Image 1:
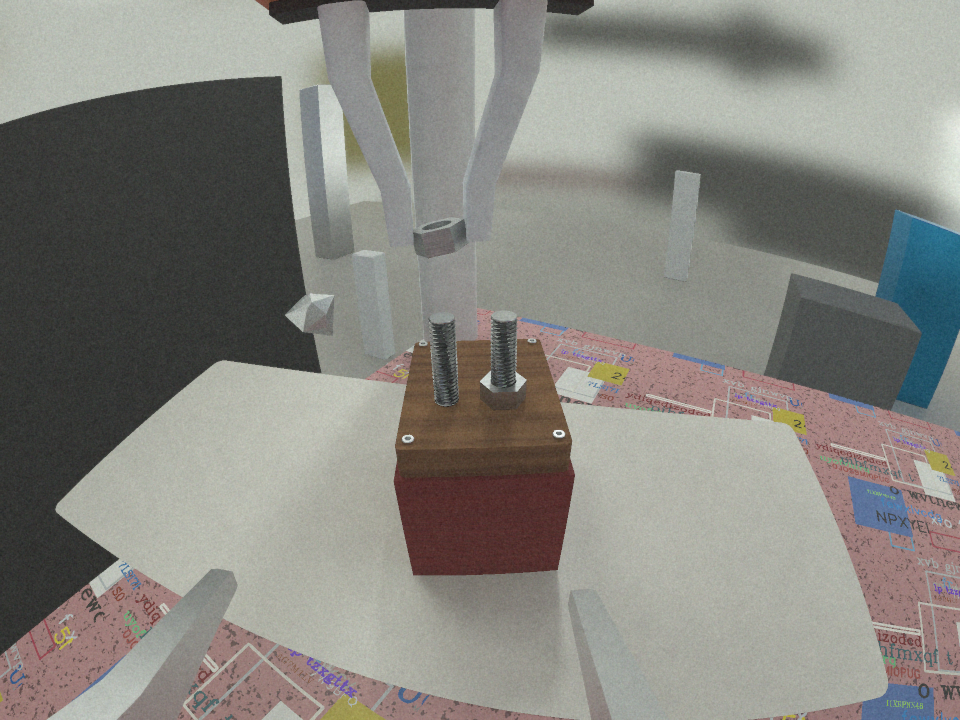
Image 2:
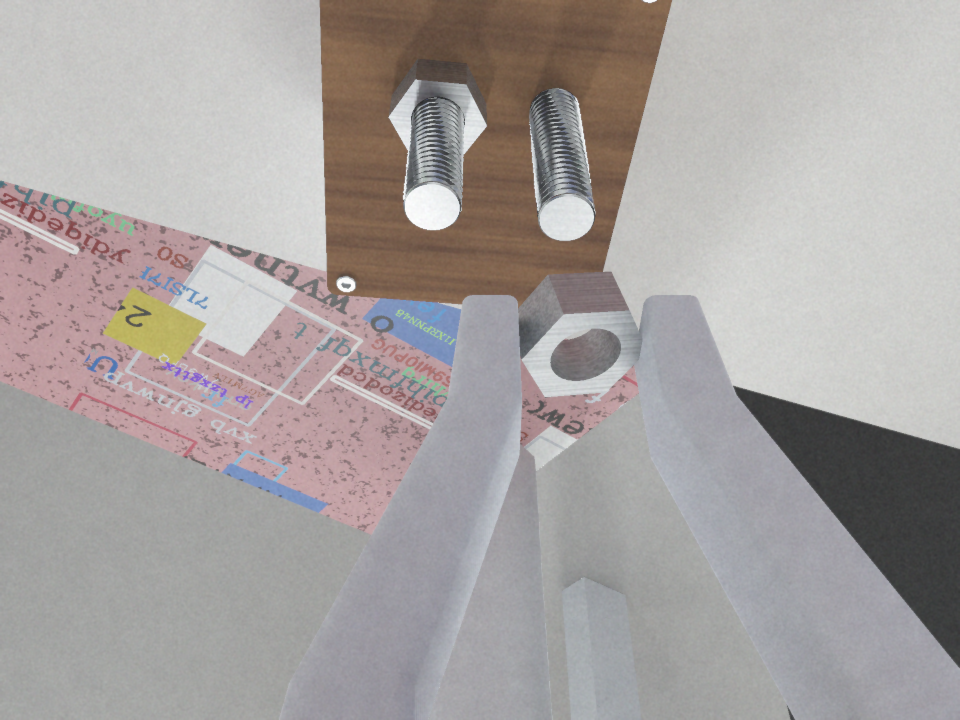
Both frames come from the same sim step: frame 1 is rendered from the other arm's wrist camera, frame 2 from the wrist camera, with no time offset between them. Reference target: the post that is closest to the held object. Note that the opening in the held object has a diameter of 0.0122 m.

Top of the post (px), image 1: (441, 317)
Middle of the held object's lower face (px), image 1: (442, 248)
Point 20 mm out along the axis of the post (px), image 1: (439, 273)
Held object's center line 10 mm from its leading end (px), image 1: (436, 225)
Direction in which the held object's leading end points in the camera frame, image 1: [0.21, 0.85, 0.49]
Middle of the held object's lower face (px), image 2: (569, 314)
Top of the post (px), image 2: (566, 219)
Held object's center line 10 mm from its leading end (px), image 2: (585, 354)
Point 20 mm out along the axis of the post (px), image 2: (574, 282)
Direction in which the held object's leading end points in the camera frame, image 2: [-0.20, -0.70, 0.68]
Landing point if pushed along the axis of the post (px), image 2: (558, 210)
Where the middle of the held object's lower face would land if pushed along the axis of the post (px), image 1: (446, 318)
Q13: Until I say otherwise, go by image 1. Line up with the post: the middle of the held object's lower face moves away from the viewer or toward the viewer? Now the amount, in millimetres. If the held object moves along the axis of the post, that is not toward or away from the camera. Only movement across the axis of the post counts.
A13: 1.9 mm away
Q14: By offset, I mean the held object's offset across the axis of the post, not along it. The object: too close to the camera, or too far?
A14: Too close
